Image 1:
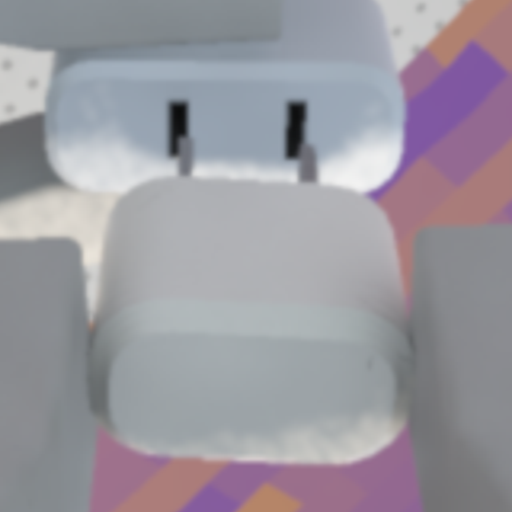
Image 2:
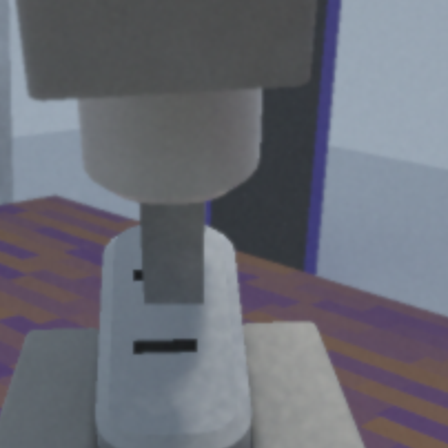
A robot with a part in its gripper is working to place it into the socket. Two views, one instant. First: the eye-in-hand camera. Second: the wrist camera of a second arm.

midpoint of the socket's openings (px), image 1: (237, 130)
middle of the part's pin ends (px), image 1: (245, 166)
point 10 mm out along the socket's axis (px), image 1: (238, 174)
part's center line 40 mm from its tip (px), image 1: (251, 394)
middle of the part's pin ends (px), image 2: (176, 265)
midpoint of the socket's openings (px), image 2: (164, 309)
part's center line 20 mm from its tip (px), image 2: (172, 99)
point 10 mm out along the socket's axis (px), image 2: (161, 236)
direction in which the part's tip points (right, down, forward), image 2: [0.04, 0.74, 0.67]
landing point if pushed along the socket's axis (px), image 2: (176, 303)
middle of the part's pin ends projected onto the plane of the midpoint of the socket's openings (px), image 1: (244, 142)

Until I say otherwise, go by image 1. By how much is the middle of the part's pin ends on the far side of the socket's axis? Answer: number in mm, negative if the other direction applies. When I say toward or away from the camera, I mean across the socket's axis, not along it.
1.5

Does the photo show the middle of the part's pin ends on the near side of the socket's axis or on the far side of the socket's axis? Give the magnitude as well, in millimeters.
far side, 1.5 mm

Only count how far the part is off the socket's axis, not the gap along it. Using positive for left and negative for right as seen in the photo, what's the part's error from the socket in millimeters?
-0.8 mm

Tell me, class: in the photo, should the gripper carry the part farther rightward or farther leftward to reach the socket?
It should carry it farther leftward.

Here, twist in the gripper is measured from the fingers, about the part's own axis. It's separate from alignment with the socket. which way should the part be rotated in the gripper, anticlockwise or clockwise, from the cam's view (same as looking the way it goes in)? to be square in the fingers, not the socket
anticlockwise

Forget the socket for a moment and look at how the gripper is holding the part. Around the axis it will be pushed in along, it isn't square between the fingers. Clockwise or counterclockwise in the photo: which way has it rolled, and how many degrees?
clockwise, 5 degrees

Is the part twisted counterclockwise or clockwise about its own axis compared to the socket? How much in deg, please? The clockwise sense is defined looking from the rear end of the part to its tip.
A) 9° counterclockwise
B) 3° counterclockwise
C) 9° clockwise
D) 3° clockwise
D

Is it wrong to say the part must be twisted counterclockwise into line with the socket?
No

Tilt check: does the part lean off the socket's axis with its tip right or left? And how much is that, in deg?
0°

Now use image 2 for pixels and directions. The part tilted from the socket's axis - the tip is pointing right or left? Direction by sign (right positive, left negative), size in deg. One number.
0
